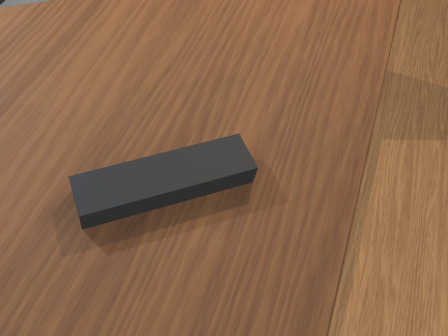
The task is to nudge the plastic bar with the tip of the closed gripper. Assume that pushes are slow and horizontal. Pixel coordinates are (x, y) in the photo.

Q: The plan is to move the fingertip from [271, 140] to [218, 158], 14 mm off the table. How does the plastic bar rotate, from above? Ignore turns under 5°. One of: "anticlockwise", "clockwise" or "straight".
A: straight
